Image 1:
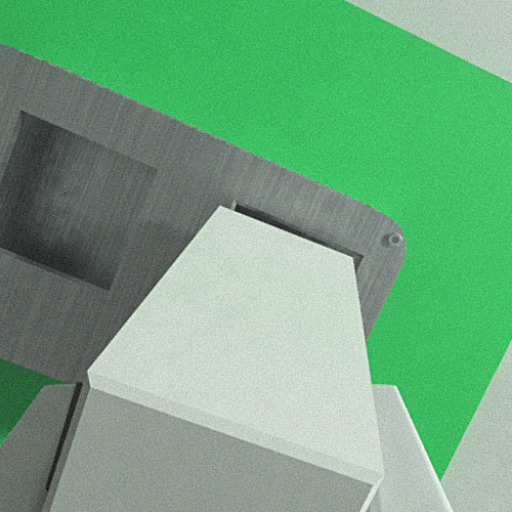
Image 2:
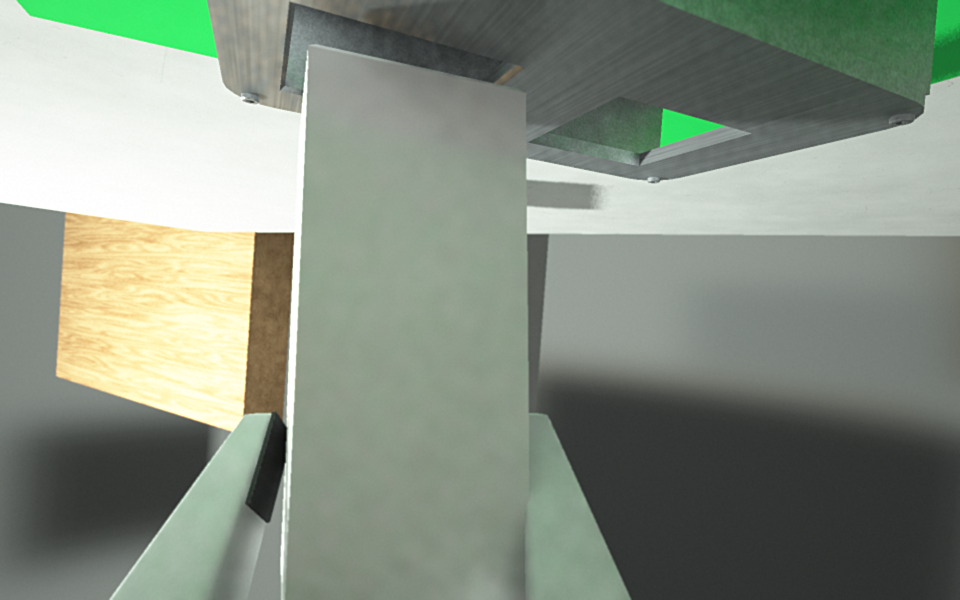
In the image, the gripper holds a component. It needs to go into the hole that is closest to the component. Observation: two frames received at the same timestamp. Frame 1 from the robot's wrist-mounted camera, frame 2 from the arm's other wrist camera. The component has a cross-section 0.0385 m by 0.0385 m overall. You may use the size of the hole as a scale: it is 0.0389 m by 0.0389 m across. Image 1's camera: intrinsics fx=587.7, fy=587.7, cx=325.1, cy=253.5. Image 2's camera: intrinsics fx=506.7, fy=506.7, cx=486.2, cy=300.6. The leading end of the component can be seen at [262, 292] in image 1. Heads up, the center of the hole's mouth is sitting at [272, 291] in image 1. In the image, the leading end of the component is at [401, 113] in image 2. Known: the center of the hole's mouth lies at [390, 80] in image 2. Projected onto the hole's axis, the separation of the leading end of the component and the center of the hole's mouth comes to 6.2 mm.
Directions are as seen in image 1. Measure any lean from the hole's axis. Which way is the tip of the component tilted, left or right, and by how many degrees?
Right, 4 degrees
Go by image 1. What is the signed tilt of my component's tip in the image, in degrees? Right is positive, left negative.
4°
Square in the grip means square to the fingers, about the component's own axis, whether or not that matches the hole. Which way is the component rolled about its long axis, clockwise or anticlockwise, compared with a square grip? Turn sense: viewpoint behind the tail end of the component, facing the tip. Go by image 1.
Clockwise
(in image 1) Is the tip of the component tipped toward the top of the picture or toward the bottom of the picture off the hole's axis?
Up
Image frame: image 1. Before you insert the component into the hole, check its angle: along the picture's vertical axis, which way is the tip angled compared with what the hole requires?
Up
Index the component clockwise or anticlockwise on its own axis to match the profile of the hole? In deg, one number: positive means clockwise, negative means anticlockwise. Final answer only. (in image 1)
2
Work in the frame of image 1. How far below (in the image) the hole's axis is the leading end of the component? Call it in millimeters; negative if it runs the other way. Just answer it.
-1.3
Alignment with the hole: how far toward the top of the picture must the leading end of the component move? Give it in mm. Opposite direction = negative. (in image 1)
-1.3
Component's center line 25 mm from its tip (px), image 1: [252, 329]
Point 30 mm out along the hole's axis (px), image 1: [270, 319]
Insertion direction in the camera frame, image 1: [-0.07, -0.17, 0.98]
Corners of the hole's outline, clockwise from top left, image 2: [295, 6], [517, 68], [447, 125], [284, 90]
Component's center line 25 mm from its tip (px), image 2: [399, 231]
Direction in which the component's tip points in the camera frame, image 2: [0.00, -0.99, 0.11]
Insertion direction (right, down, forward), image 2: [0.07, -1.00, -0.02]
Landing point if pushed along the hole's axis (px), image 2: [403, 83]
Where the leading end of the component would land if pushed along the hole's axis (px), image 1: [263, 287]
